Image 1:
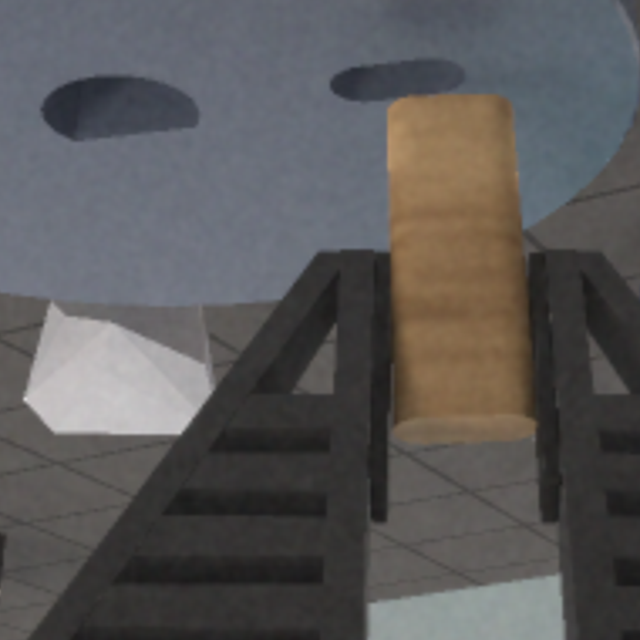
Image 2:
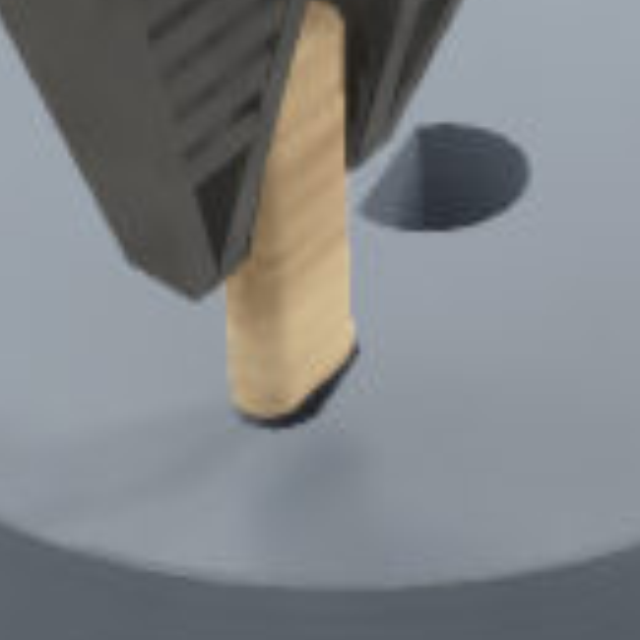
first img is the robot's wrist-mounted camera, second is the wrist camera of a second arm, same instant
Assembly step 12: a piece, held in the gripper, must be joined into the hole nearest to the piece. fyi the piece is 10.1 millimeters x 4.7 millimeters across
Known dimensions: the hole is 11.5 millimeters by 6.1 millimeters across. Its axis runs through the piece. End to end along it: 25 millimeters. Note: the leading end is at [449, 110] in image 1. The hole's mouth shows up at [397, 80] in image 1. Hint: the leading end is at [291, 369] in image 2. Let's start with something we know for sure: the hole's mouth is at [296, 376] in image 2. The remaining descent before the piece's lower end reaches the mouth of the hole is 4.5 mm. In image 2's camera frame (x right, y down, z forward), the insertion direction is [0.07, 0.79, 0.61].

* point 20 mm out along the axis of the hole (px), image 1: [405, 317]
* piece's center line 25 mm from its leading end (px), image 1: [465, 425]
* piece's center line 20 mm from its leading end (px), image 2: [279, 114]
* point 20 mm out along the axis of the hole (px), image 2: [266, 124]
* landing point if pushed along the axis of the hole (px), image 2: [298, 423]
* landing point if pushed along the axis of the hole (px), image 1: [447, 61]
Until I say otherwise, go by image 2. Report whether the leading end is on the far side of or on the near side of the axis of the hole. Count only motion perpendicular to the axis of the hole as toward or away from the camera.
near side
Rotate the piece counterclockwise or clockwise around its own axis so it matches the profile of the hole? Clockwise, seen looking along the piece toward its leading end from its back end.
counterclockwise
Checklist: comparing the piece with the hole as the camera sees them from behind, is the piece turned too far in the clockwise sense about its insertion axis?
Yes
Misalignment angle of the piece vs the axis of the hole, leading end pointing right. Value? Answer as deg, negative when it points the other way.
-3
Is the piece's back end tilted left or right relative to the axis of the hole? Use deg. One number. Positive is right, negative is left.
3
